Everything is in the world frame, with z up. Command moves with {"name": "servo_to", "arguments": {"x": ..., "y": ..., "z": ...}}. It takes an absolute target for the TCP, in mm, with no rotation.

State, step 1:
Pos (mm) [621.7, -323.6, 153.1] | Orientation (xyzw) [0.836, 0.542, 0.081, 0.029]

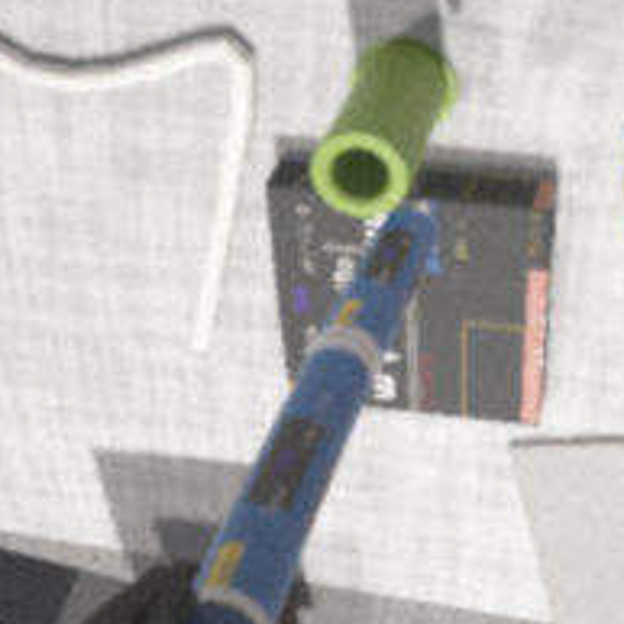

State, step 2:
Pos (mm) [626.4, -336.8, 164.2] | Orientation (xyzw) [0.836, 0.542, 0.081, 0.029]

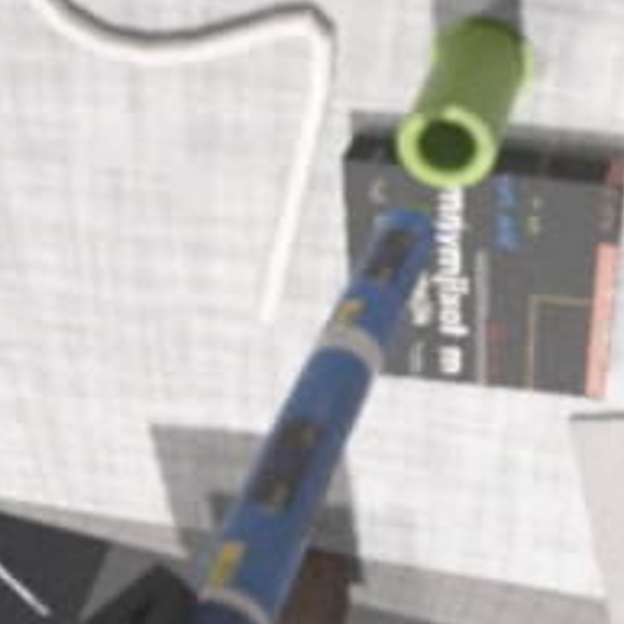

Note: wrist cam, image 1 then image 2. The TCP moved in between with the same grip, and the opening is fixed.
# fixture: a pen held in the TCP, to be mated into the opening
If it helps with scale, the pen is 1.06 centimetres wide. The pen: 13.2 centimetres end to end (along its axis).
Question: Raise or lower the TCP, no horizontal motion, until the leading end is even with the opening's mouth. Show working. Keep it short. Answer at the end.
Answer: Now at [626.4, -336.8, 164.2]
Move by [0.0, 0.0, -11.3]
x: 626.4 + 0.0 = 626.4
y: -336.8 + 0.0 = -336.8
z: 164.2 - 11.3 = 152.9
Final answer: {"name": "servo_to", "arguments": {"x": 626.4, "y": -336.8, "z": 152.9}}
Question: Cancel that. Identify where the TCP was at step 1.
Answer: [621.7, -323.6, 153.1]
